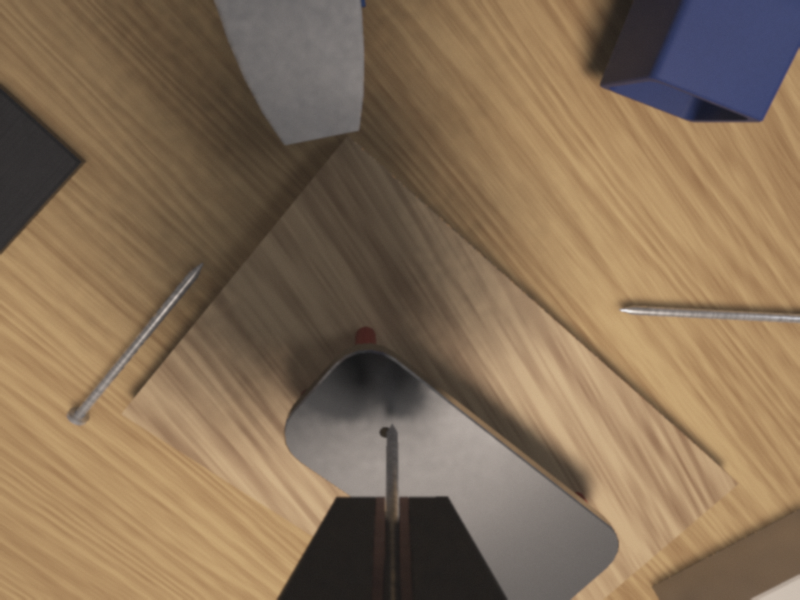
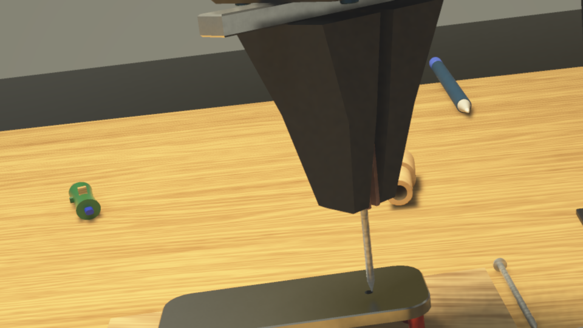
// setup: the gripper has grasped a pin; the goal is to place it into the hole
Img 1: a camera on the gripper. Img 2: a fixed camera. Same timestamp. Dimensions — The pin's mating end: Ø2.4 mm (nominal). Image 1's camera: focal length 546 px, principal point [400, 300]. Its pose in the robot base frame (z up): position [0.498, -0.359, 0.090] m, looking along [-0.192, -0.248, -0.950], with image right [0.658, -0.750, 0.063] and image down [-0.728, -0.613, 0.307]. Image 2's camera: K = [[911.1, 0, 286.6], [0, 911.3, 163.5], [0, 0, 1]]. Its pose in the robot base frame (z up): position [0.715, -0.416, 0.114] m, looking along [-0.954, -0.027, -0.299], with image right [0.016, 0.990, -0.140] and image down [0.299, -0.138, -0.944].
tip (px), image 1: [392, 424]
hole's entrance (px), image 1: [385, 432]
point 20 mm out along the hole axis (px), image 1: [389, 491]
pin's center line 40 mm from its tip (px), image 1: [392, 575]
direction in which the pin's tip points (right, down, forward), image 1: [-0.01, -0.32, 0.95]
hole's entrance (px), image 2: [368, 292]
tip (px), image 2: [371, 291]
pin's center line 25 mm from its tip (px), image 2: [364, 215]
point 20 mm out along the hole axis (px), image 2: [361, 234]
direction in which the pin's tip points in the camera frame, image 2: [0.11, 0.96, 0.25]
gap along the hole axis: 1.7 mm
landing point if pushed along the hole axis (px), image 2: [372, 296]
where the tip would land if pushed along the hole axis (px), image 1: [391, 420]
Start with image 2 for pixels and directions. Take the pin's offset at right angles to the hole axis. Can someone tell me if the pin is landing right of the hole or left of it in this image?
It's landing right of it.
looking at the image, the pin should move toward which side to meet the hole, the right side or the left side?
the left side
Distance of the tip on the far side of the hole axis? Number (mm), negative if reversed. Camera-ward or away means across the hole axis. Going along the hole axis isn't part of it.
-3.0
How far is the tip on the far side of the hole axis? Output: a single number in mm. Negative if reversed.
-3.0
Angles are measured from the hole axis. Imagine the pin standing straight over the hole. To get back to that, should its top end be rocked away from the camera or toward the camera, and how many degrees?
Toward the camera, 3 degrees.
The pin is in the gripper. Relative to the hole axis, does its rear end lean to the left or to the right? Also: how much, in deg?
right, 1 deg
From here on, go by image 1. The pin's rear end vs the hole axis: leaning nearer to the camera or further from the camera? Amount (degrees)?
further, 1 deg
